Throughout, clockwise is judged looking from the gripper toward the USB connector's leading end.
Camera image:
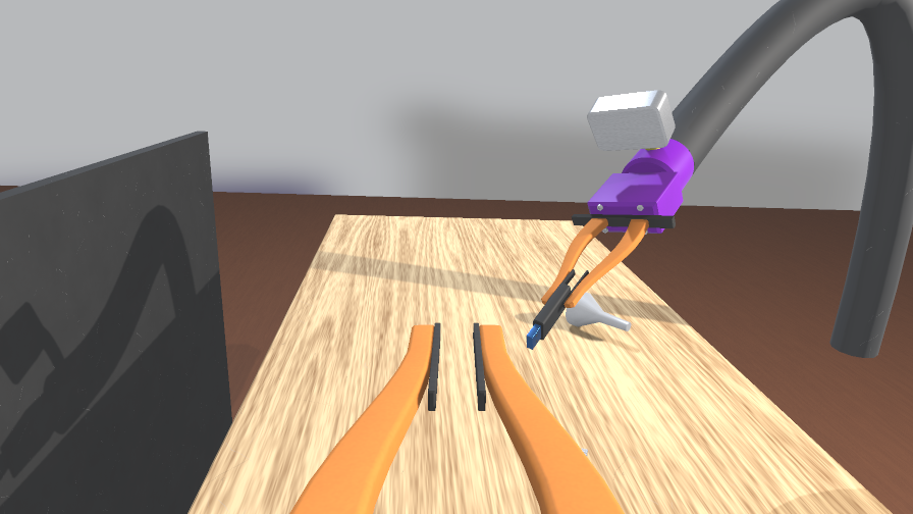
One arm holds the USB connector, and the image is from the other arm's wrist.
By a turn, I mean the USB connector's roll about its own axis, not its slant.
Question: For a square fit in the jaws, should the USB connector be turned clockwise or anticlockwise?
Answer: clockwise

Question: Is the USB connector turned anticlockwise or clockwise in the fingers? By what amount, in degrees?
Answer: anticlockwise, 18 deg
